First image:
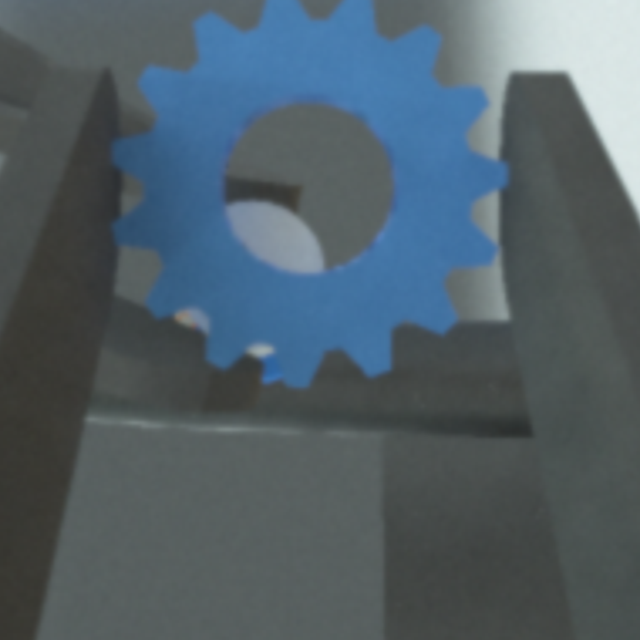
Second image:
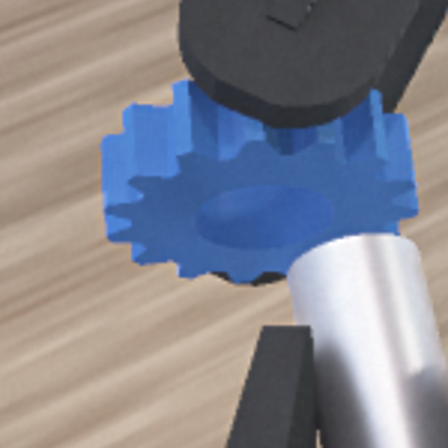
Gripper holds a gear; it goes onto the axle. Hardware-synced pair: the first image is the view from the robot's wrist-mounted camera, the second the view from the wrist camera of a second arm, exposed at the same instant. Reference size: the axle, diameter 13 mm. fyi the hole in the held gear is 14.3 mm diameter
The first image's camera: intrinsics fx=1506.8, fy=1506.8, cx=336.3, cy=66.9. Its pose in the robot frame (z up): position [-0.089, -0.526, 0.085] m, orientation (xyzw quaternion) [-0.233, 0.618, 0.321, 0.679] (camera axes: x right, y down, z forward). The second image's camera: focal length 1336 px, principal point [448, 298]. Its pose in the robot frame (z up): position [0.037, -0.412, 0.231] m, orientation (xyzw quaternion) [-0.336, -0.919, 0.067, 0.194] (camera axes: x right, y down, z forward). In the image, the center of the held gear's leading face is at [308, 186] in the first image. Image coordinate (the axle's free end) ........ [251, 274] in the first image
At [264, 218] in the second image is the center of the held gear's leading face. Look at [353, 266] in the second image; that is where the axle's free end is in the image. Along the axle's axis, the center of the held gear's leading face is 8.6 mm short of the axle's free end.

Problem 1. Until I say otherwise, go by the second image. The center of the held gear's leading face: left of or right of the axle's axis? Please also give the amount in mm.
7.6 mm left
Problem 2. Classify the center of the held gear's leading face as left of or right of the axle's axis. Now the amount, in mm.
7.6 mm left
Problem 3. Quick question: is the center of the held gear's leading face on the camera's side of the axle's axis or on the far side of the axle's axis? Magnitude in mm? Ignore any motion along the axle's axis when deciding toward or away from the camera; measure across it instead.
3.1 mm to the far side
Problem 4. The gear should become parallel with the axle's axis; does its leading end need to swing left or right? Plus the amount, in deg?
5.4° right
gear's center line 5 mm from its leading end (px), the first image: [308, 184]
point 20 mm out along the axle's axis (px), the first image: [250, 256]
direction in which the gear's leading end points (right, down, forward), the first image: [-0.02, 0.11, 0.99]
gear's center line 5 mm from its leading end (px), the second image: [260, 174]
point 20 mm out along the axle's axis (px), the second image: [315, 92]
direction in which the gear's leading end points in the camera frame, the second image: [0.13, 0.92, -0.38]
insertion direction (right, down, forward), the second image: [0.22, 0.90, -0.38]
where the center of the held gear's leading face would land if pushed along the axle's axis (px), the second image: [279, 295]
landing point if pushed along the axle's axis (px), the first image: [305, 198]
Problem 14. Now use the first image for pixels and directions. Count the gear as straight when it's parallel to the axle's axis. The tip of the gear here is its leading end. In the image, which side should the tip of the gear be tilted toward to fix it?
Left
